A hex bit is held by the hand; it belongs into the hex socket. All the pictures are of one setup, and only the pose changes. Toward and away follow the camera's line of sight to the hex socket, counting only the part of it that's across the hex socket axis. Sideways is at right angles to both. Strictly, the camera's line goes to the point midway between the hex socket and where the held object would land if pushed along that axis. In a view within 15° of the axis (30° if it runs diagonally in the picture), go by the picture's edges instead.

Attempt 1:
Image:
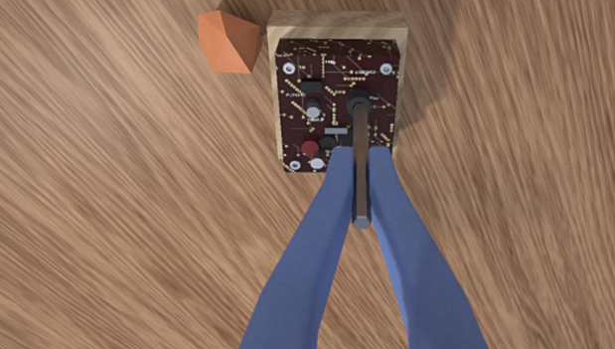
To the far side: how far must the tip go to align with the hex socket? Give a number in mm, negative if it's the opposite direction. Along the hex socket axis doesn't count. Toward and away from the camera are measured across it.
3.5
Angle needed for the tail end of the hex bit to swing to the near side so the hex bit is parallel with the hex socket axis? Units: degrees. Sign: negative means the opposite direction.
-1

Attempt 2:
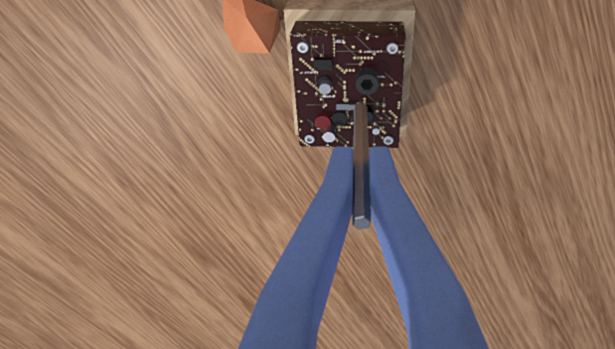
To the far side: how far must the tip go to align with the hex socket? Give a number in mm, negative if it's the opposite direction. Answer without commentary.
1.8
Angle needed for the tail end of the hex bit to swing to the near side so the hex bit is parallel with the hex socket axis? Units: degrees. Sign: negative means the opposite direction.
-1

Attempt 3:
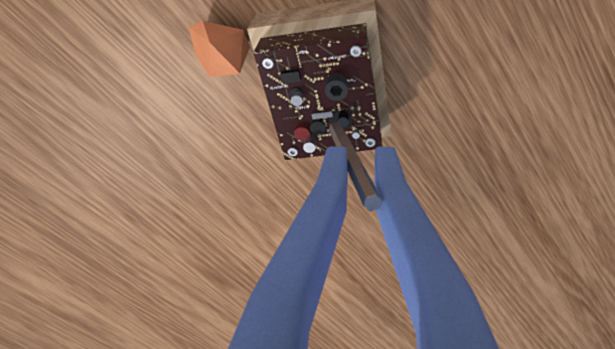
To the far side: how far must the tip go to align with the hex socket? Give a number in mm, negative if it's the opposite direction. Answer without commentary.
-4.0
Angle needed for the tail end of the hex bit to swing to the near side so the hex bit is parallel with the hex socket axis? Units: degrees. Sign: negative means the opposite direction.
-15

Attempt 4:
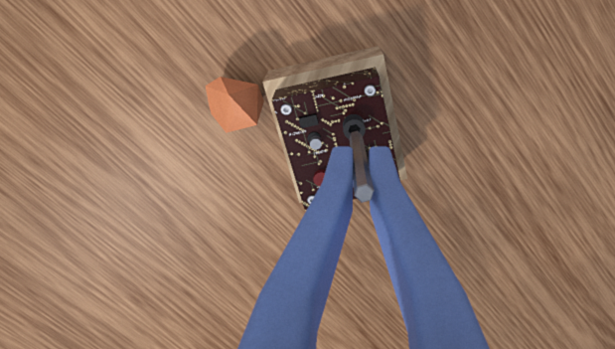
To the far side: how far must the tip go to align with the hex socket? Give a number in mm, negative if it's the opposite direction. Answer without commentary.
5.2
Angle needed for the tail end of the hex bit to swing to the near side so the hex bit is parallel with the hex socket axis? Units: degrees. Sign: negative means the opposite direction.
-9

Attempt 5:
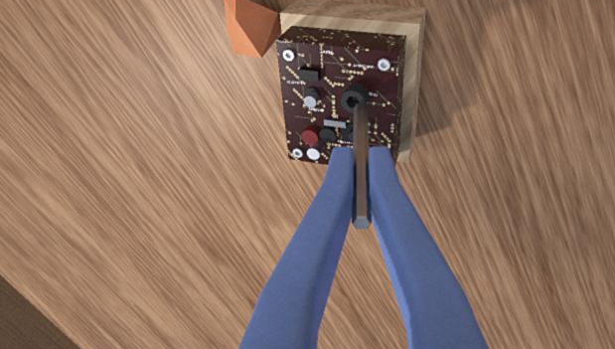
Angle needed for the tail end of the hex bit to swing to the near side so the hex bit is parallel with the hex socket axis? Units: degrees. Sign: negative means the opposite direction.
-6

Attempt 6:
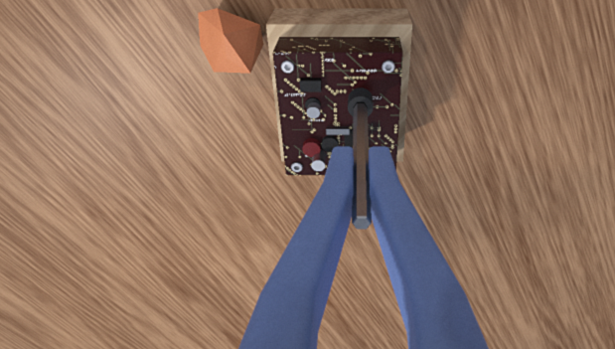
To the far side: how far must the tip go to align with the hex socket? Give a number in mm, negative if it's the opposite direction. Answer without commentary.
0.0
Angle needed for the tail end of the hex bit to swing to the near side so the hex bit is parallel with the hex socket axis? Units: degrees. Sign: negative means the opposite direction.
0

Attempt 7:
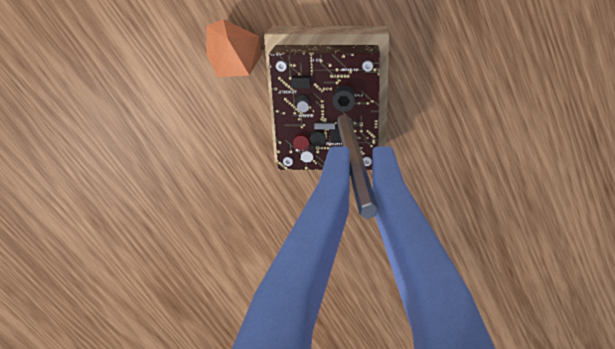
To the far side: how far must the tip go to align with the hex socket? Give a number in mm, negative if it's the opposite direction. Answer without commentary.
1.2

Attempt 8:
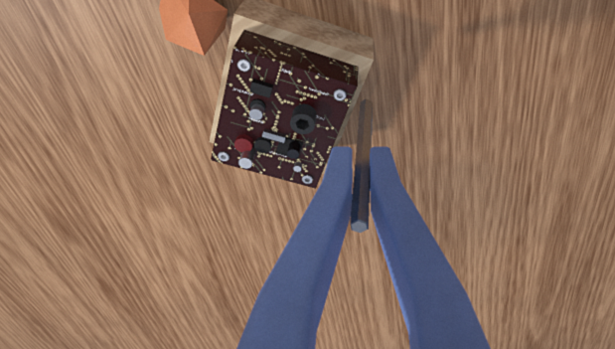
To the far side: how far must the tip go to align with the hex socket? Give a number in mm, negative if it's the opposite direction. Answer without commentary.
13.3
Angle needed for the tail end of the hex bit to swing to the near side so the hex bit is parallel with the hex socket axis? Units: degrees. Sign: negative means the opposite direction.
-1
